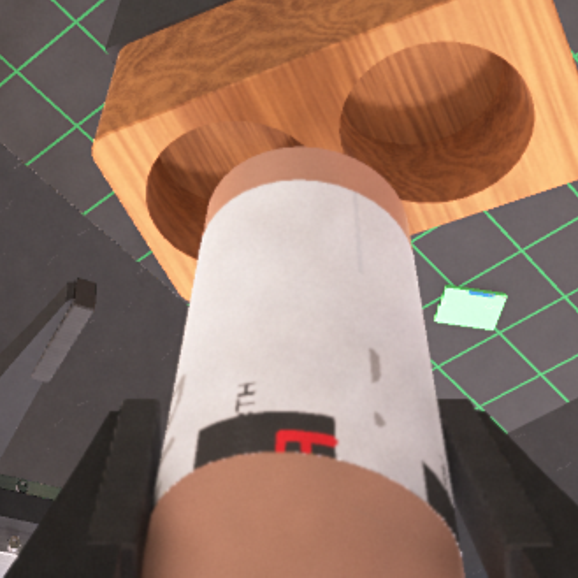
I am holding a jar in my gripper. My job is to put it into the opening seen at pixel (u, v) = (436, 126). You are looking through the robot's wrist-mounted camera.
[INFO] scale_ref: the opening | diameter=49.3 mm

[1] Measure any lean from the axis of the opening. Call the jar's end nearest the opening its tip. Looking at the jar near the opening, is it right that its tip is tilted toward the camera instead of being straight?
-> No
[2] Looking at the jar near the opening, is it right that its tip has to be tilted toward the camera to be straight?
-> Yes
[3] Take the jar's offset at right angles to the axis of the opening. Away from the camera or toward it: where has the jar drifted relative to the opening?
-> Away from it
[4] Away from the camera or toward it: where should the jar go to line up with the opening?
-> Toward it
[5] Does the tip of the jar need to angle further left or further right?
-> Further left
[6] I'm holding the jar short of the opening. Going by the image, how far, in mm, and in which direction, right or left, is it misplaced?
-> 37.0 mm, left
